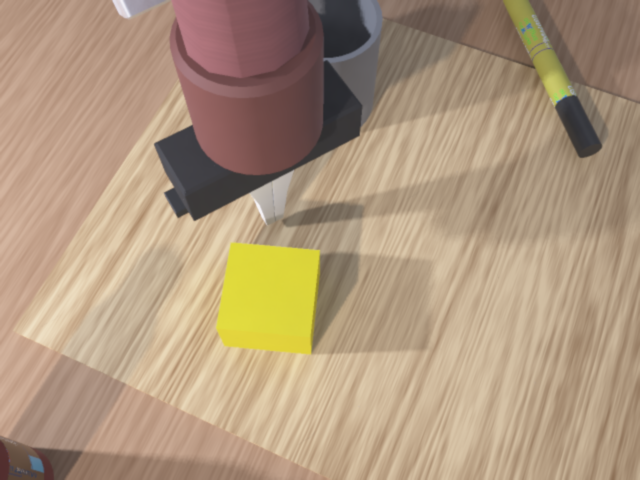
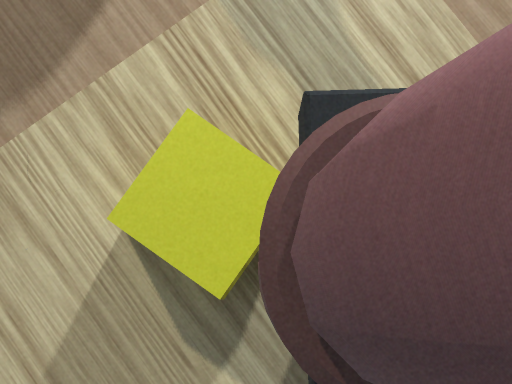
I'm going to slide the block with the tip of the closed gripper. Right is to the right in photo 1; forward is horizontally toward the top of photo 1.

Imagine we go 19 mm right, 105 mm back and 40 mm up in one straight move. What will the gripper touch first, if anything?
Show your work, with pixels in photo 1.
Path of the gripper's tip: (273, 218) to (299, 366)
Height above the table: 6 mm to 46 mm
After 27 mm, a finger hits the block at (268, 245).
Answer: The block
